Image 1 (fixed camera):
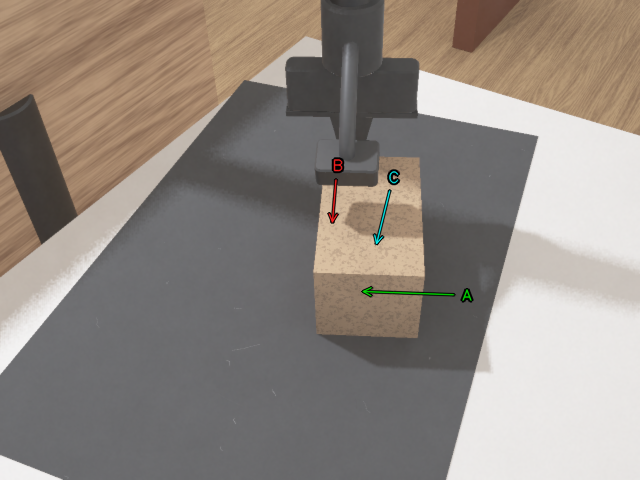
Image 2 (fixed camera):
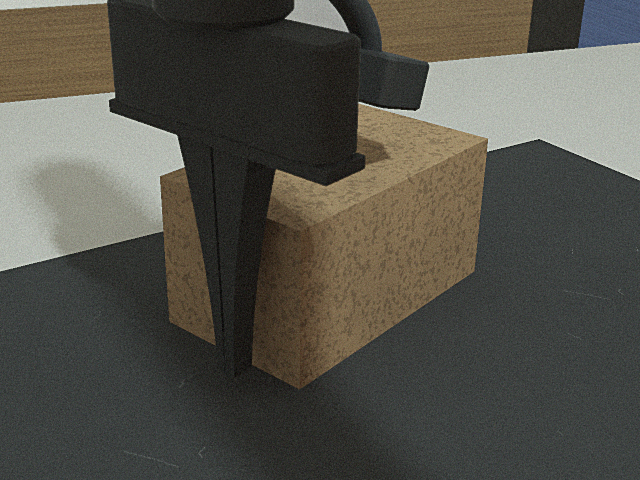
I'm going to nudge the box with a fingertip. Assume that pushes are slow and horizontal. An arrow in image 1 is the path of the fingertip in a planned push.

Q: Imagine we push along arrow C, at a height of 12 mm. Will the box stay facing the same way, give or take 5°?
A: Yes
